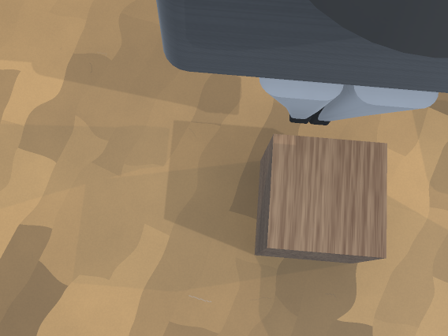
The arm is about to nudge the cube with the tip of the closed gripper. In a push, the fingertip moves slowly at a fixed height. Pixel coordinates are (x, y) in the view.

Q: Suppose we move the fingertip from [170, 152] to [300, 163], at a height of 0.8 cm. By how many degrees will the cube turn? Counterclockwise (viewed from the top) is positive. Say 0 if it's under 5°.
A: -36
